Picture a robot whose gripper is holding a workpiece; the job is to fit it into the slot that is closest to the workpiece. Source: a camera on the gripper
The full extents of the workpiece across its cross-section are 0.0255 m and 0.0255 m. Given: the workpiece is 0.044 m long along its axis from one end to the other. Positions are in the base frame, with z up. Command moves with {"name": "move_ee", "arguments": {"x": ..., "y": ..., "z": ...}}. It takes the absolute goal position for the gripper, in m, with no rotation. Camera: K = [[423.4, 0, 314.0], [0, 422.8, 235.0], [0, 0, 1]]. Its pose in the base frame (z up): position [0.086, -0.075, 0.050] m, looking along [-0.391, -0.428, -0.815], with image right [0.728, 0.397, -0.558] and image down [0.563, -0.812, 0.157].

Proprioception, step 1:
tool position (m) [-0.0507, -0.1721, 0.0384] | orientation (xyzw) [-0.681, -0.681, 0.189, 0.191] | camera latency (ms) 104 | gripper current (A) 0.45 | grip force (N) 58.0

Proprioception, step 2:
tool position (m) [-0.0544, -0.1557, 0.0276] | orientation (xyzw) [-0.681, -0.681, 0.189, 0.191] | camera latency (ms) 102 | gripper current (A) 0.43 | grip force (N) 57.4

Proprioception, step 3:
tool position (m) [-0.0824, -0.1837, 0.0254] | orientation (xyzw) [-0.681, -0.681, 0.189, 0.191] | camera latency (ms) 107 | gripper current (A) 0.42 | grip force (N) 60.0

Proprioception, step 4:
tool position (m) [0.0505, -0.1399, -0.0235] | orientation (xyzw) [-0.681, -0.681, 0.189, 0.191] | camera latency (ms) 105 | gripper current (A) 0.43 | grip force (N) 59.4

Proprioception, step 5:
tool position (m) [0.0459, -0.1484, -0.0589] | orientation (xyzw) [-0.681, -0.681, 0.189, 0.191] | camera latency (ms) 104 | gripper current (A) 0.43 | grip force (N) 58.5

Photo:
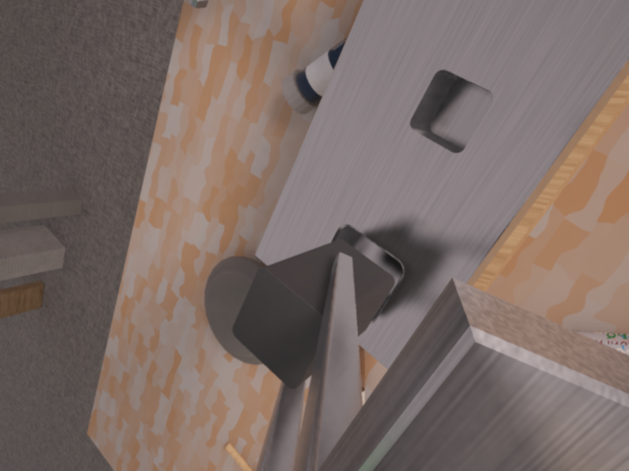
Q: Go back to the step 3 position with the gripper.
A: {"name": "move_ee", "arguments": {"x": -0.0824, "y": -0.1837, "z": 0.0254}}

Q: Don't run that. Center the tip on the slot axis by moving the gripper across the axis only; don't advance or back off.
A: {"name": "move_ee", "arguments": {"x": 0.0430, "y": -0.1482, "z": -0.0589}}

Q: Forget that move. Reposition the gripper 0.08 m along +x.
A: {"name": "move_ee", "arguments": {"x": 0.1259, "y": -0.1484, "z": -0.0589}}
